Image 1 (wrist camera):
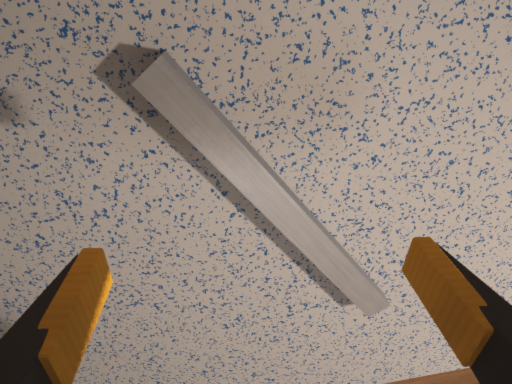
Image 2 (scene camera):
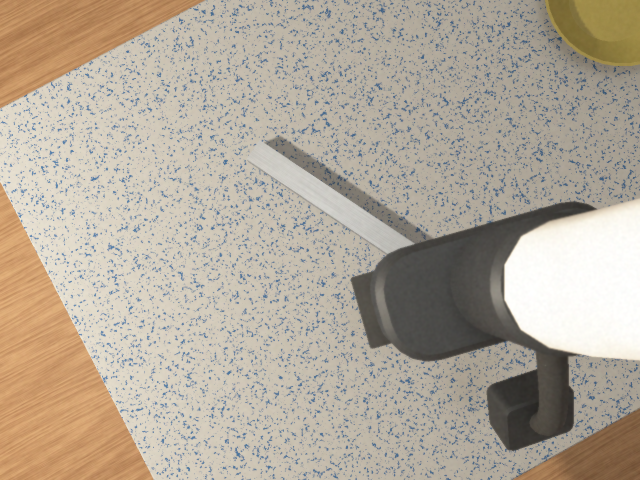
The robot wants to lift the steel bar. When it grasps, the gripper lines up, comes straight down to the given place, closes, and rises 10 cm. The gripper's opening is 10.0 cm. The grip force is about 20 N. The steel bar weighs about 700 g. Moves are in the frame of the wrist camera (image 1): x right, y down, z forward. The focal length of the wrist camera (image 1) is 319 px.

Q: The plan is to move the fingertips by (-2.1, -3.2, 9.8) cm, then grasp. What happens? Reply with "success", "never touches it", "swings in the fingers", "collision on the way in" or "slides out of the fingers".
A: swings in the fingers

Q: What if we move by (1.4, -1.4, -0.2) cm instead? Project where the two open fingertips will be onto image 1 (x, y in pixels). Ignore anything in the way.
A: (150, 223) and (450, 215)

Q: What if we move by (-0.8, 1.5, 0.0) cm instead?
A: (84, 311) and (382, 297)
